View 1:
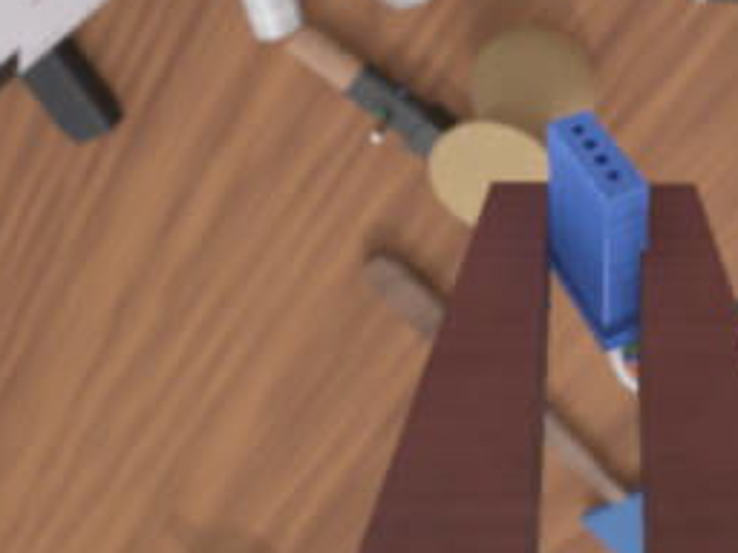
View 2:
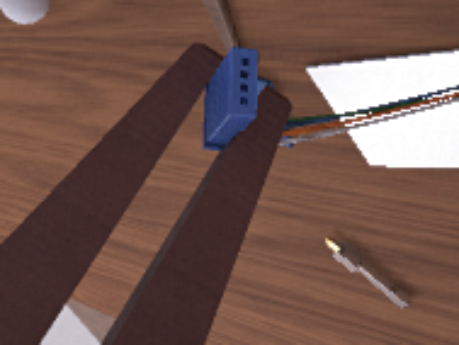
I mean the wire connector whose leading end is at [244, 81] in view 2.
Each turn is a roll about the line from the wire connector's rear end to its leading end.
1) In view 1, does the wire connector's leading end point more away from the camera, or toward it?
Toward
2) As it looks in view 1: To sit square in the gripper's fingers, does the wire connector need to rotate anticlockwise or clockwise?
Clockwise
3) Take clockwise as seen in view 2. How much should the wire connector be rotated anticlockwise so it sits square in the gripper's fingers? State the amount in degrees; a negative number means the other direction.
-28
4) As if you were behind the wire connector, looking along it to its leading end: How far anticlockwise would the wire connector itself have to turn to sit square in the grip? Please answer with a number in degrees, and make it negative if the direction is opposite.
28
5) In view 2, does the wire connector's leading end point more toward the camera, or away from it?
Toward
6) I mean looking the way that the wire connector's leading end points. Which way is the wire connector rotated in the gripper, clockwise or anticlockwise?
Clockwise
